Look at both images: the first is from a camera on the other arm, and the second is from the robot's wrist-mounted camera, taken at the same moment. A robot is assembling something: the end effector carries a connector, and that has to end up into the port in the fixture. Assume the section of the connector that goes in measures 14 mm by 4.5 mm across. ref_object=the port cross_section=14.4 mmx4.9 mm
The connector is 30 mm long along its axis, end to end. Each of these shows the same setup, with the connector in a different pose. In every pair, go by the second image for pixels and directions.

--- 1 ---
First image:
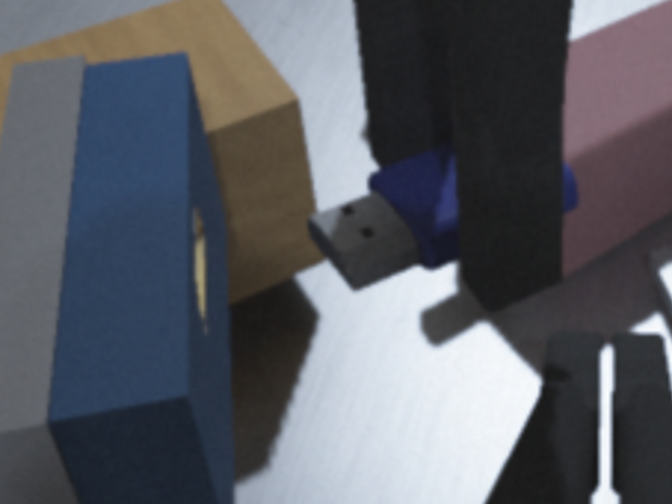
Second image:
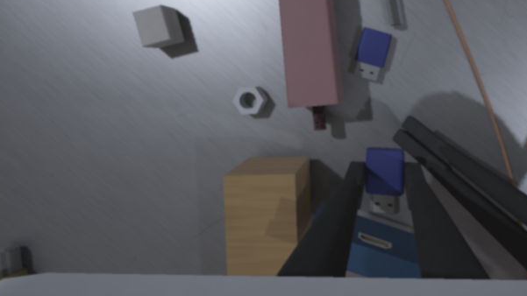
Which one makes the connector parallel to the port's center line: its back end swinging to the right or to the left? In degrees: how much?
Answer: right, 18°
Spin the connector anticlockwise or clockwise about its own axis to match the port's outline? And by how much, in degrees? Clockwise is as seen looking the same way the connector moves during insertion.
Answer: anticlockwise, 12°
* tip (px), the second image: (384, 211)

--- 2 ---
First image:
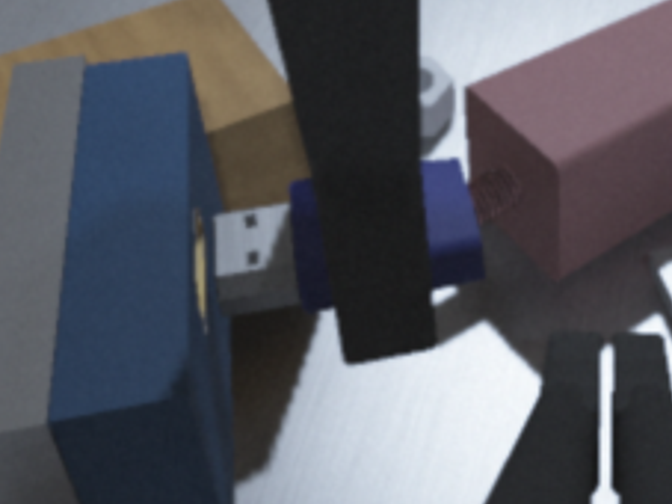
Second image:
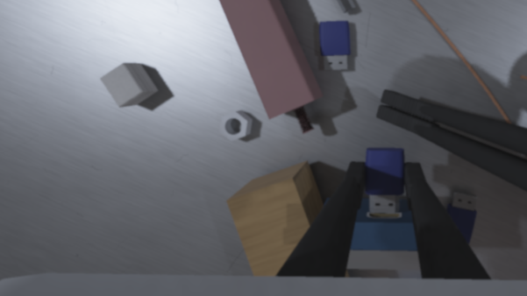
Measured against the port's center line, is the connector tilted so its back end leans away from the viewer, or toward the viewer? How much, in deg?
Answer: 0°
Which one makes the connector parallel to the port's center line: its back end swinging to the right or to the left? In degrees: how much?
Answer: 0°
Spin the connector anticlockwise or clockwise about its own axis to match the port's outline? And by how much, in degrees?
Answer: 0°
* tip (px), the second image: (384, 211)
